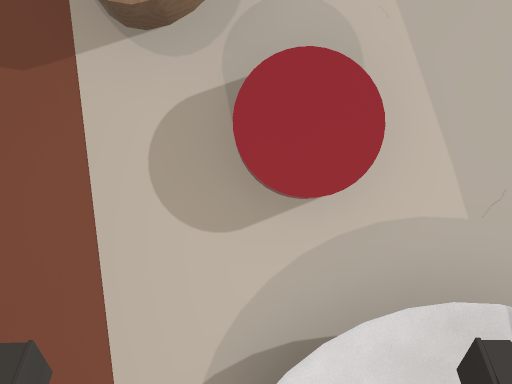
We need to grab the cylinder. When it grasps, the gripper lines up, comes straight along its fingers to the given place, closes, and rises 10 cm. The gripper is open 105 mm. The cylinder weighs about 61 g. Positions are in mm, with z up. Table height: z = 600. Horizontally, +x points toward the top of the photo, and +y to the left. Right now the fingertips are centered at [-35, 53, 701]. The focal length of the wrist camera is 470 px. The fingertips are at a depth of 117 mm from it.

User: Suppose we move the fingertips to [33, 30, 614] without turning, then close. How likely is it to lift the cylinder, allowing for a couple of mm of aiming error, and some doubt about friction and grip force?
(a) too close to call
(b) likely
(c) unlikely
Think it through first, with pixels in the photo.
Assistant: Open fingertips: [187, 136] and [425, 135]
Their height above the table: 14 mm
Way in: clear.
The fingers overlap it by 17 mm from their tips.
Width at the pads: 64 mm
Once gripped, the pads press on it head-on.
Weight: about 61 g
Center of mass: [306, 125]
The pads can hold that.
Answer: b

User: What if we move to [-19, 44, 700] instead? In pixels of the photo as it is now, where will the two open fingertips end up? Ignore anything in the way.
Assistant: [81, 287] and [495, 285]
